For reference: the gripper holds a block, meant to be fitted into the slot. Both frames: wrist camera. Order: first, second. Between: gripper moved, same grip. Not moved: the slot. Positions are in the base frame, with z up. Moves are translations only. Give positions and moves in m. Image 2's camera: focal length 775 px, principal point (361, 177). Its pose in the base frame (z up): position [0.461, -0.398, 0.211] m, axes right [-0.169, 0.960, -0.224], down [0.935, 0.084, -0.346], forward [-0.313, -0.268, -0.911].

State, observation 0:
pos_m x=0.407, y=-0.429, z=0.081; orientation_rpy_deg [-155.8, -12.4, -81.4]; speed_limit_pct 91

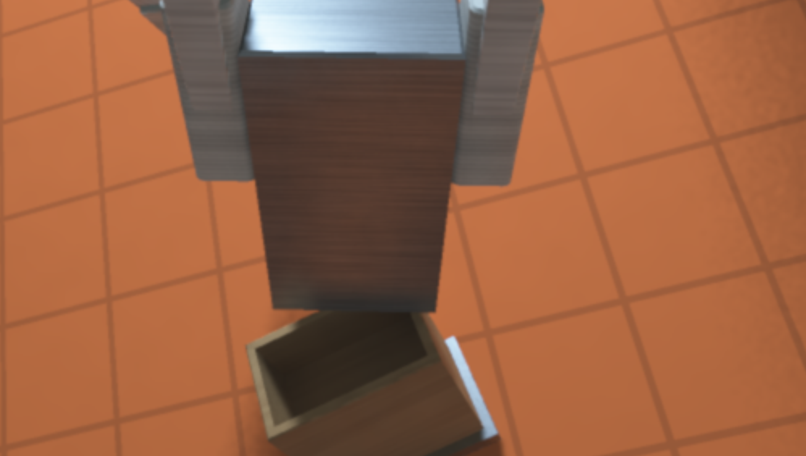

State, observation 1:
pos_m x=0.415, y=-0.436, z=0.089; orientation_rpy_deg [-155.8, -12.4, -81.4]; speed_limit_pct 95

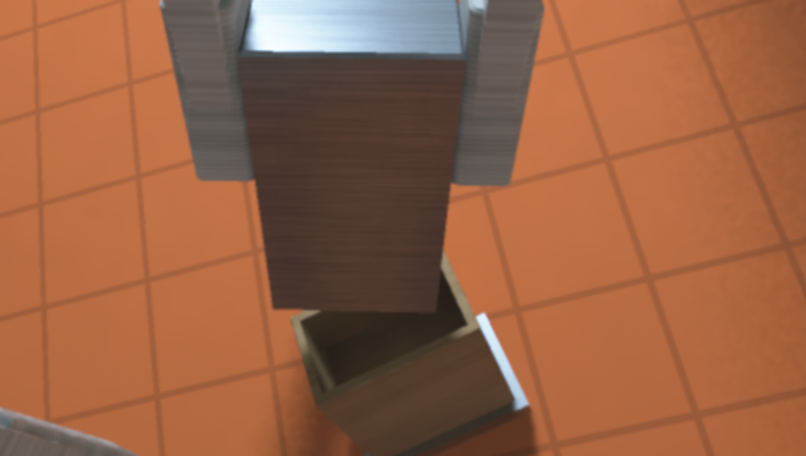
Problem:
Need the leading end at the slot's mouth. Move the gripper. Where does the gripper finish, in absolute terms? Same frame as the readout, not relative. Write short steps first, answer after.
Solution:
Now at x=0.415, y=-0.436, z=0.089
Move by x=0.007, y=0.004, z=-0.011
x: 0.415 + 0.007 = 0.422
y: -0.436 + 0.004 = -0.432
z: 0.089 - 0.011 = 0.078
Answer: x=0.422, y=-0.432, z=0.078

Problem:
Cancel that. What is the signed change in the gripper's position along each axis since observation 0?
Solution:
x=0.008, y=-0.007, z=0.008

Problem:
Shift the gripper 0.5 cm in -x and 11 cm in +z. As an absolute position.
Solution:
x=0.410, y=-0.436, z=0.199
